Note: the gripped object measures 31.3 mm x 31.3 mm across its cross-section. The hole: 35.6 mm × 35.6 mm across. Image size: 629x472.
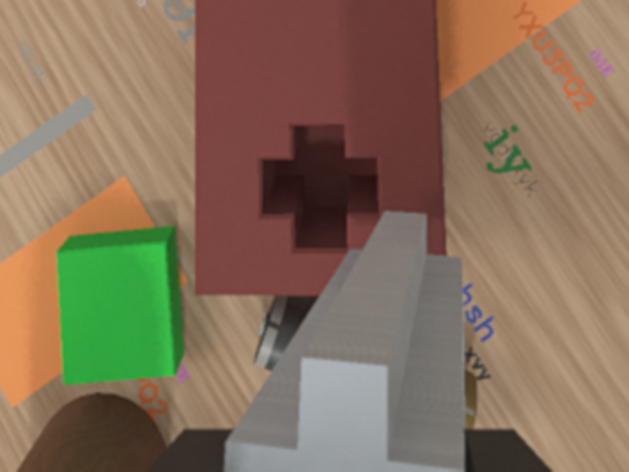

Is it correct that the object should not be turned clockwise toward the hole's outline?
Yes

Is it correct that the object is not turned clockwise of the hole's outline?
No

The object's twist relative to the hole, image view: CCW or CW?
CW

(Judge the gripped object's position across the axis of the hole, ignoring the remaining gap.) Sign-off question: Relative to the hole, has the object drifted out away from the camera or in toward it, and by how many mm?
Out away from the camera, 15 mm

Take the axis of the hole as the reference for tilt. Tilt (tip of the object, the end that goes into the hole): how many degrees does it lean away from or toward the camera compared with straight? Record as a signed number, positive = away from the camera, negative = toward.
16°

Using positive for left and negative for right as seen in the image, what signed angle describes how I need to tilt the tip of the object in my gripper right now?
7°

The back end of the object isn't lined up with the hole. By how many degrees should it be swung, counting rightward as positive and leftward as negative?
+7°

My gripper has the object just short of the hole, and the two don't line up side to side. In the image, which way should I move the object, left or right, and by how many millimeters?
Left, 26 mm

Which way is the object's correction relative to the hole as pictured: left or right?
Left

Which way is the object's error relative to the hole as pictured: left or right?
Right
